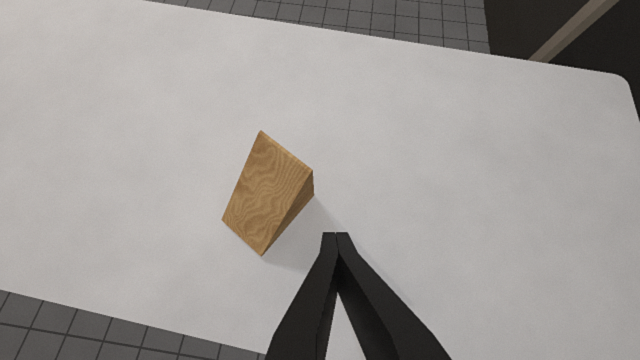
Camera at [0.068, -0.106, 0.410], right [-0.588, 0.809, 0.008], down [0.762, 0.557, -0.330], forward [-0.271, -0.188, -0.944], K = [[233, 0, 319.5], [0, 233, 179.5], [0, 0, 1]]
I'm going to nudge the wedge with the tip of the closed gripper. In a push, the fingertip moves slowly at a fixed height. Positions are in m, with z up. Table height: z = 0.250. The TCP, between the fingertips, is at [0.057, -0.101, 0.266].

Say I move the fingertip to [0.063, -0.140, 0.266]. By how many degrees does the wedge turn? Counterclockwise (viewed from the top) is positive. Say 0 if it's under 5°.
-22
